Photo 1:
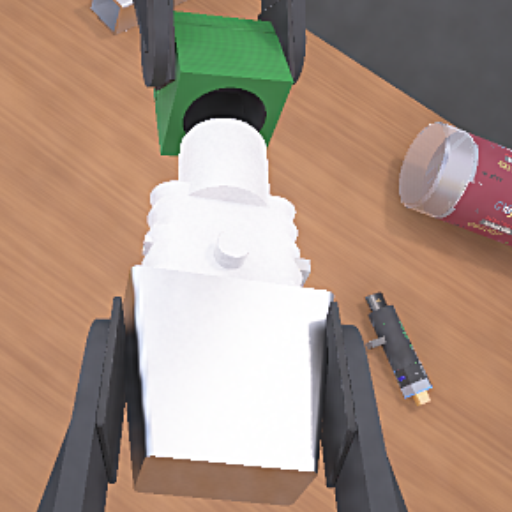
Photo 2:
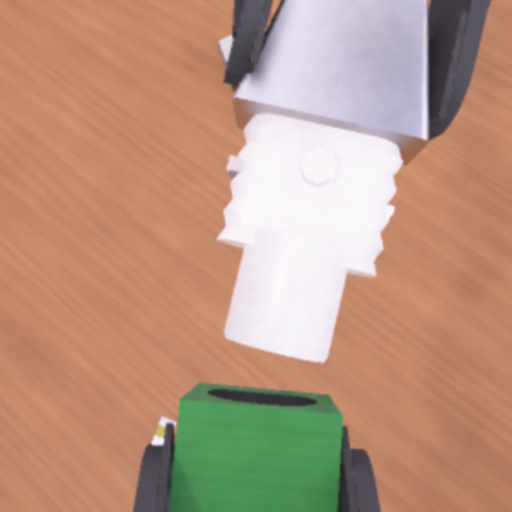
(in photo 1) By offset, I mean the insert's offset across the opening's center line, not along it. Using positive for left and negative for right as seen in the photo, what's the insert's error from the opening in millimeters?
+1.8 mm

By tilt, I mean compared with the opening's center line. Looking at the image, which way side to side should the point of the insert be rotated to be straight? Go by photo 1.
Left

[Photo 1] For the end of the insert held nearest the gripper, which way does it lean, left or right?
left

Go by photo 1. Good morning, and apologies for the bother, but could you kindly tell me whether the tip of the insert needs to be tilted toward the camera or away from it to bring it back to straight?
Toward
